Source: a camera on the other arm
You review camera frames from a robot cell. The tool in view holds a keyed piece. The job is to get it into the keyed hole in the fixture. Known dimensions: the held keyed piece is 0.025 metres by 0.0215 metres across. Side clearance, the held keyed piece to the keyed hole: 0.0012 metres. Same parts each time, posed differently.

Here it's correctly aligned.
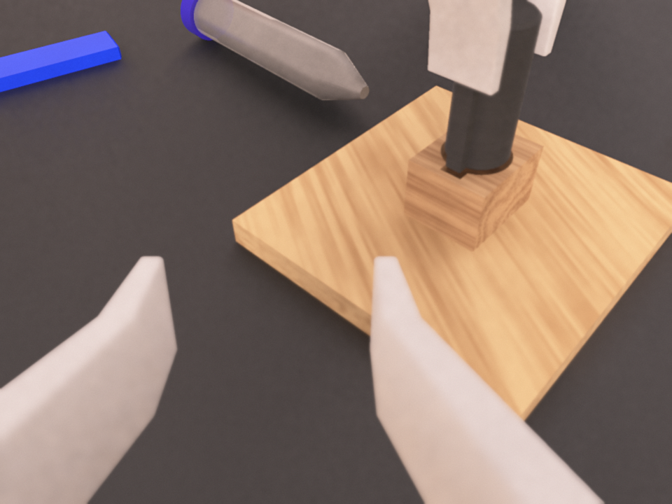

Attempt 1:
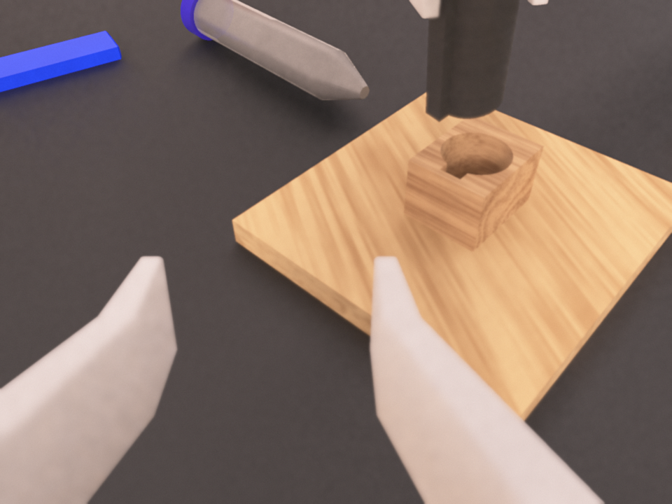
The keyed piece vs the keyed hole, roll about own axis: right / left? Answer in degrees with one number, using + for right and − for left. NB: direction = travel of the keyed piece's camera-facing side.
-8.3

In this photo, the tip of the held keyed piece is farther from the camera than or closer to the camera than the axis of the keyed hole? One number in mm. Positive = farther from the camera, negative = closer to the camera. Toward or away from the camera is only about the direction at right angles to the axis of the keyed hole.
-7
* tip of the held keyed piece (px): (466, 96)
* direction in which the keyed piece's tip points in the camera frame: [0.11, 0.57, 0.82]

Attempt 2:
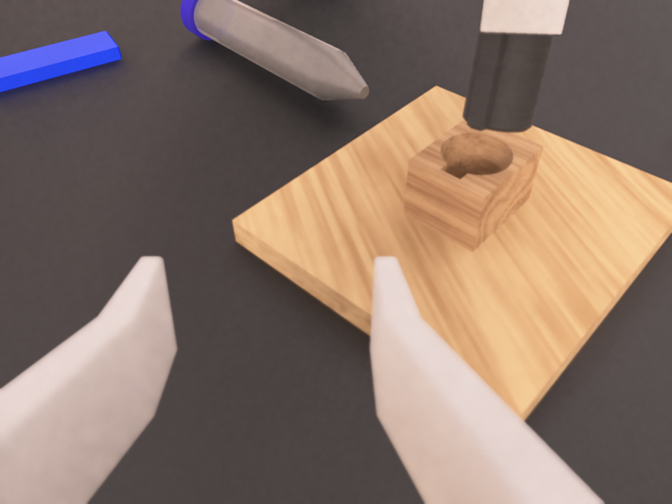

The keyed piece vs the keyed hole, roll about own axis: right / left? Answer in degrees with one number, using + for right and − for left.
1.1

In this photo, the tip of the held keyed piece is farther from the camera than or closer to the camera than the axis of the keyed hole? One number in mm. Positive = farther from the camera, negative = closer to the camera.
-2
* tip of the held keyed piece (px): (495, 124)
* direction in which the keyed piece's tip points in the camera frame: [-0.09, 0.89, 0.44]

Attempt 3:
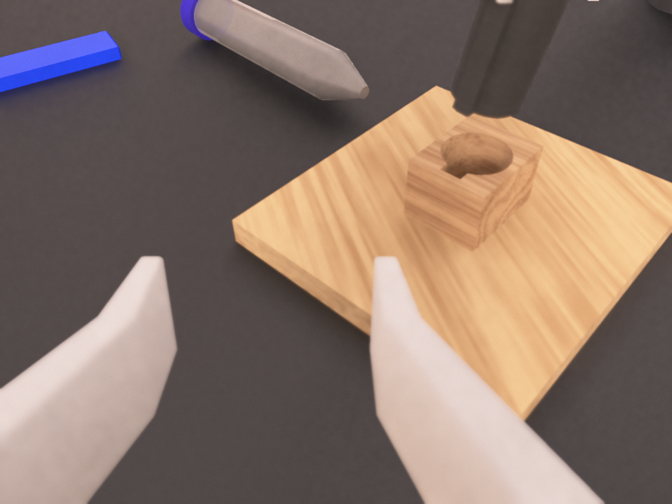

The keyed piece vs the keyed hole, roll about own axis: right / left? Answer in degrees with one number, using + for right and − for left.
1.9

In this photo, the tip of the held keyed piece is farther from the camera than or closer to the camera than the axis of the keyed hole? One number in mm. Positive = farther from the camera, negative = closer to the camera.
-11
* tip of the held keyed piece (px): (484, 99)
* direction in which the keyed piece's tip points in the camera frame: [-0.16, 0.69, 0.70]

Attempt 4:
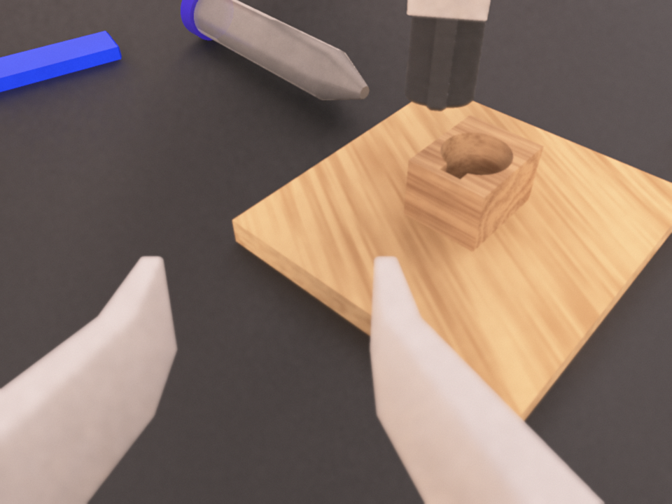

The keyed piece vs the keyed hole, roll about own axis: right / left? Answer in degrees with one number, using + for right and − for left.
30.7
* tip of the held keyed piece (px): (438, 99)
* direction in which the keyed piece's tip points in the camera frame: [-0.03, 0.87, 0.49]

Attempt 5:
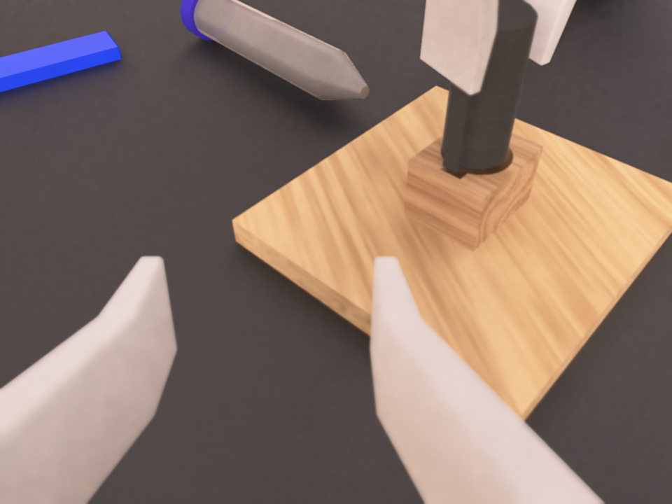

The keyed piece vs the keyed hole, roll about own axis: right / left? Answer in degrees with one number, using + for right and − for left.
0.0
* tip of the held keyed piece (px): (473, 152)
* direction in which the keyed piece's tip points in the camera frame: [0.03, 0.70, 0.72]

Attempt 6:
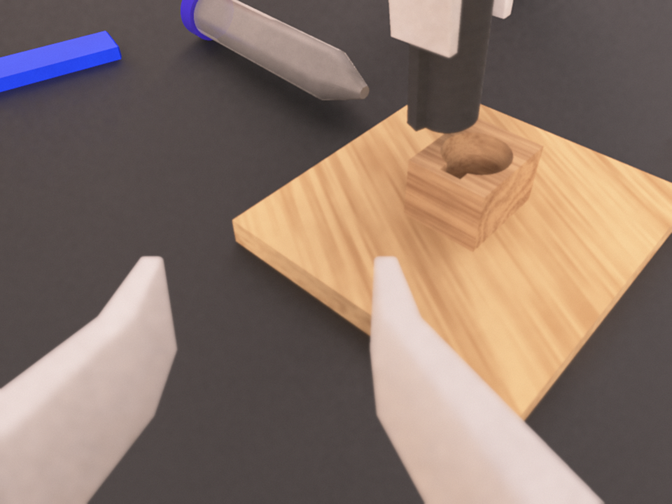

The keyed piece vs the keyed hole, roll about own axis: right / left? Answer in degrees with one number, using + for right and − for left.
-20.2

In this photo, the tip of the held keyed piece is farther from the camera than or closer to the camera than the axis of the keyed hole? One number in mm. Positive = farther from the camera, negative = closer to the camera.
11
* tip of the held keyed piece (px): (446, 117)
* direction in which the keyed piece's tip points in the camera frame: [0.07, 0.68, 0.73]
